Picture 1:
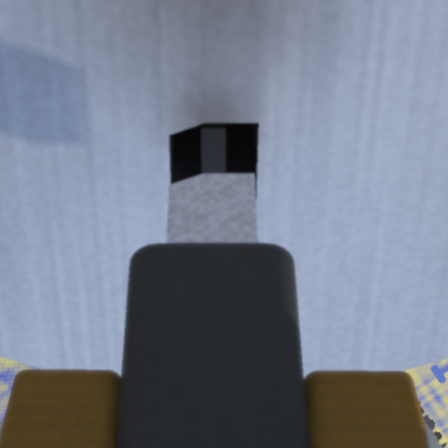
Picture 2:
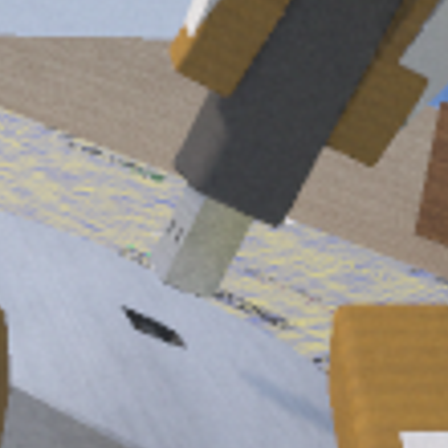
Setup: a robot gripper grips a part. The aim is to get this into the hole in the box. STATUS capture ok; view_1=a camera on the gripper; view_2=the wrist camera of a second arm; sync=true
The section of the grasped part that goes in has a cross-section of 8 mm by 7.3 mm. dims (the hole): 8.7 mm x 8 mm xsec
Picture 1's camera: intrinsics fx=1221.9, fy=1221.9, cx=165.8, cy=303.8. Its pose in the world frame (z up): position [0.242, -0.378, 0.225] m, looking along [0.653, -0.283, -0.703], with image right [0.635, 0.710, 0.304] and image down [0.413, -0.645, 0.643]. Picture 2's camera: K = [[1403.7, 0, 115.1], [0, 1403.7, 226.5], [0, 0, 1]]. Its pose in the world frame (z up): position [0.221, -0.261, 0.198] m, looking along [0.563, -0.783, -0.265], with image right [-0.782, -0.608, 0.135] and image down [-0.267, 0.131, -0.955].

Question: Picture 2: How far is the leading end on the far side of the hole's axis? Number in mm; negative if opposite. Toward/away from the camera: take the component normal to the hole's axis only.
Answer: 0.3
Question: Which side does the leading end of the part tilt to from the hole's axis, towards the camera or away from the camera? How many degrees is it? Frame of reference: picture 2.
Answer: Away, 0.4°
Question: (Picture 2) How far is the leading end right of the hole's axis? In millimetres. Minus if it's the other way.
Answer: 0.1
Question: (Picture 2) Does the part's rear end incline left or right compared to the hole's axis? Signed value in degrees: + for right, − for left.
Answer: -0.1
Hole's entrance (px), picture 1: (213, 162)
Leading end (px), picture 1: (211, 209)
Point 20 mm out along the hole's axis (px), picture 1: (213, 313)
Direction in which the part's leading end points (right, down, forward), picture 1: [0.03, -0.68, 0.74]
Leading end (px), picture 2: (179, 283)
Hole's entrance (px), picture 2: (154, 328)
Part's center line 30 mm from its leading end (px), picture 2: (293, 64)
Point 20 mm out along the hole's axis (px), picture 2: (229, 186)
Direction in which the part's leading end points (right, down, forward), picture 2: [-0.45, 0.88, 0.18]
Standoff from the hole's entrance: 6.5 mm
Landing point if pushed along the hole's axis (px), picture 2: (155, 328)
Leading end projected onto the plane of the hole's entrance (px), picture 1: (211, 164)
